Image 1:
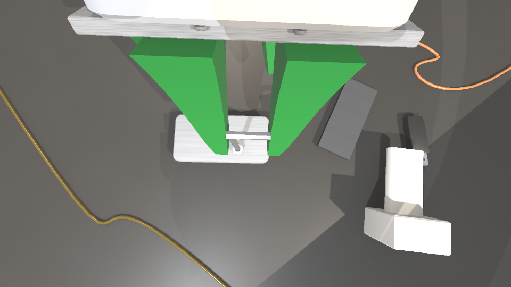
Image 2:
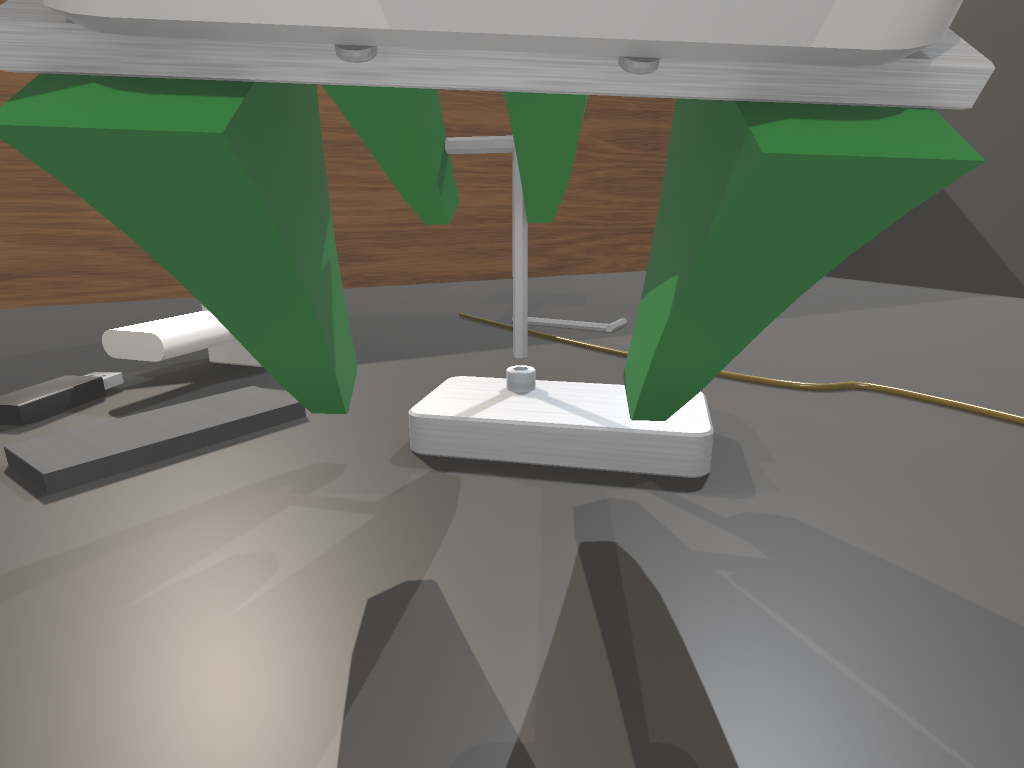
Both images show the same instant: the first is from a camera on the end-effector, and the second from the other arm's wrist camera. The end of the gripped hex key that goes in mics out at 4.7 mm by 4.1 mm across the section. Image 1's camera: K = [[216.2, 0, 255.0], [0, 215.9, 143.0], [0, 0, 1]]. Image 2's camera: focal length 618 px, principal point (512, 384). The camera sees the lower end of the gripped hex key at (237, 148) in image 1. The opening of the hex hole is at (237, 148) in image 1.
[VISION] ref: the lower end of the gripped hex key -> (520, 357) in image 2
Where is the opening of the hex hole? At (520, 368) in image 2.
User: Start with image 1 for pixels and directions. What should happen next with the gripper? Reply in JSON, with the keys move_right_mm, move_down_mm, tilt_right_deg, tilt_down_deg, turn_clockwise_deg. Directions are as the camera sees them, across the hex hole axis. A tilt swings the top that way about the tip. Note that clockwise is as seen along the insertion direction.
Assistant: {"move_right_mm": -0.2, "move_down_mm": 0.0, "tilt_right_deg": 0, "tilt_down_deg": 0, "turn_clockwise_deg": 0}
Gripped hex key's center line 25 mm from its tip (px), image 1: (235, 144)
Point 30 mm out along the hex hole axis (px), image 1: (235, 144)
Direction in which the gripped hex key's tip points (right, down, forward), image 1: [-0.02, 0.14, 0.99]
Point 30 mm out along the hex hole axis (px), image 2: (520, 274)
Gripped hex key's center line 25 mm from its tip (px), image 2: (520, 278)
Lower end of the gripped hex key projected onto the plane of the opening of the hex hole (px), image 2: (520, 368)
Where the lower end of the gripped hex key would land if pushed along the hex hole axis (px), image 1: (237, 148)

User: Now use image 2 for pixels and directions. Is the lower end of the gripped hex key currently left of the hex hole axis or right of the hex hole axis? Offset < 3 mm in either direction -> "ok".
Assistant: ok
